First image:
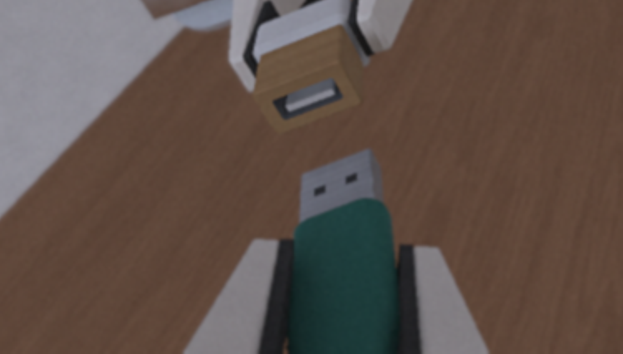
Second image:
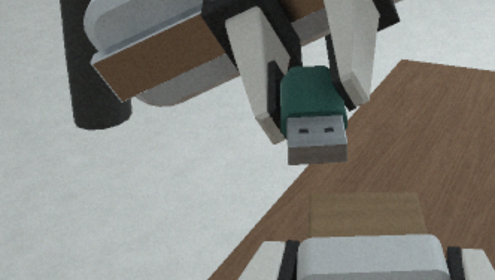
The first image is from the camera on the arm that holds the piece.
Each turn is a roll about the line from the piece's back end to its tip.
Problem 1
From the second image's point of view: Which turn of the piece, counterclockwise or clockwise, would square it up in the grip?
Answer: counterclockwise
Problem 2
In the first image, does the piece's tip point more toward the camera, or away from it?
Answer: away
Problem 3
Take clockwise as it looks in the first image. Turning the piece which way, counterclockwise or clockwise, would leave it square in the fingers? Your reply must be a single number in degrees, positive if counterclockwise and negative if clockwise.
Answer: -26
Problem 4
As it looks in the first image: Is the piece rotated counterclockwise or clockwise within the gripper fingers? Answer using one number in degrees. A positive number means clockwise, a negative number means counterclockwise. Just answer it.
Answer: -26
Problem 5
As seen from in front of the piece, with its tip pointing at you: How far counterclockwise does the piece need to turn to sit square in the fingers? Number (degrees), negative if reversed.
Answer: 26
